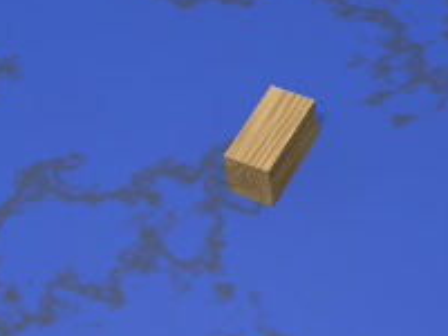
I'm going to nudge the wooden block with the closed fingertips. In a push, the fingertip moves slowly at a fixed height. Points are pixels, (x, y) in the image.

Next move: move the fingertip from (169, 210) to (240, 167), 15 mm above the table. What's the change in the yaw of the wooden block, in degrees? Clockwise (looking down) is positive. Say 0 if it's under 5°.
0
